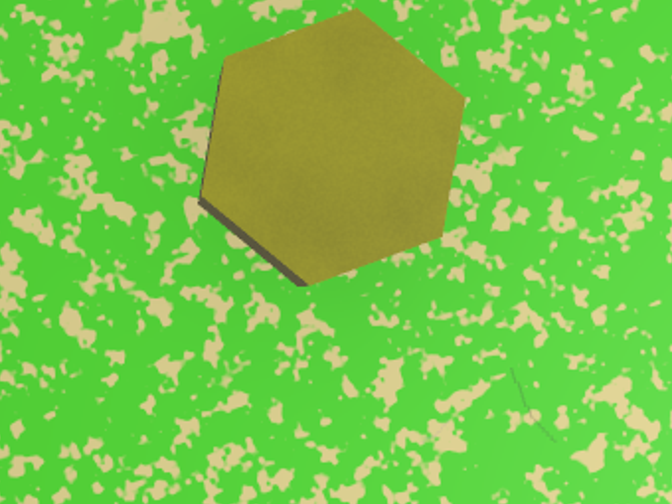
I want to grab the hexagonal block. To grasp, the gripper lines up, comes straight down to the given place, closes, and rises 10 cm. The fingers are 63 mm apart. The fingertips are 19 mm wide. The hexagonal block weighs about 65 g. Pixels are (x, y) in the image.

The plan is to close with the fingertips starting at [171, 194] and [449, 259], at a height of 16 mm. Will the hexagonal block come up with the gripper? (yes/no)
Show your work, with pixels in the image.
Way in: clear.
The fingers overlap it by 15 mm from their tips.
Width at the pads: 51 mm
Once gripped, the pads press on it head-on.
Weight: about 65 g
Center of mass: [326, 153], 17 mm horizontally from the middle of where it's gripped
The pads can hold that.
Answer: yes
